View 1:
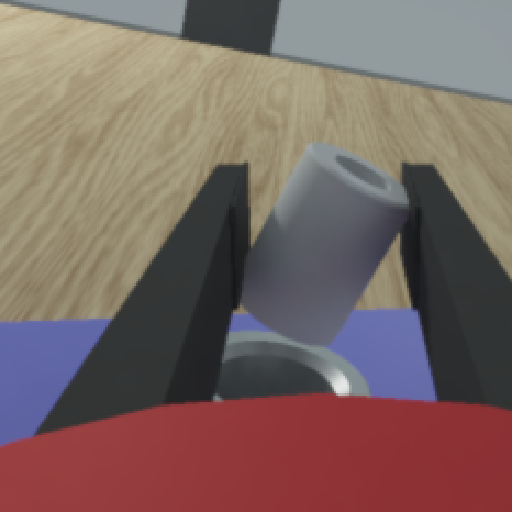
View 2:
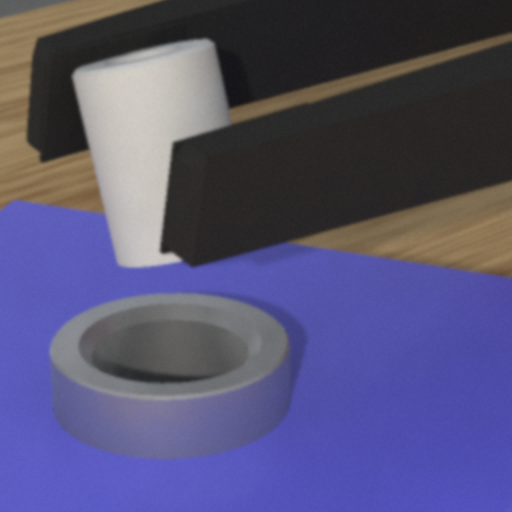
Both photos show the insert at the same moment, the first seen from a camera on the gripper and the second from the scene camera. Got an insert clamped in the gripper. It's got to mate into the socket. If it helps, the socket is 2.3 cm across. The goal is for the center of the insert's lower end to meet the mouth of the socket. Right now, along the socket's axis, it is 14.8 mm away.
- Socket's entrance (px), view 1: [276, 378]
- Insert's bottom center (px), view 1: [284, 309]
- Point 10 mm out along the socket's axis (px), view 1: [287, 328]
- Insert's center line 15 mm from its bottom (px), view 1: [325, 237]
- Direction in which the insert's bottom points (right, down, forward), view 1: [-0.48, 0.85, 0.22]
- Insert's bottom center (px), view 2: [186, 246]
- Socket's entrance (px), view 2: [170, 341]
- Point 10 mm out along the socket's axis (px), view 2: [168, 279]
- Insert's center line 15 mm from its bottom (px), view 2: [163, 145]
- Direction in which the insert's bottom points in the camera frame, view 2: [0.21, 0.95, 0.25]
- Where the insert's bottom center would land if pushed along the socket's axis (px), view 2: [189, 339]
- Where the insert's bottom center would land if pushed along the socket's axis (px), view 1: [268, 384]
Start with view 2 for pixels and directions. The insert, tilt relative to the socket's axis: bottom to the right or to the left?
Right
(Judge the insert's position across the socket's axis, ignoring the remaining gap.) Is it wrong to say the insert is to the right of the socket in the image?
No
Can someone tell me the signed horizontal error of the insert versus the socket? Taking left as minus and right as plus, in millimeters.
+2.8 mm
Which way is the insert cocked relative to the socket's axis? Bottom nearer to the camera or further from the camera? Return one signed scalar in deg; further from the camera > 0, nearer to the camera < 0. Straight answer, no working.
-13
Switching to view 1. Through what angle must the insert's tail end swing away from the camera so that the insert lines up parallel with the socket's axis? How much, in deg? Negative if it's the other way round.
-2
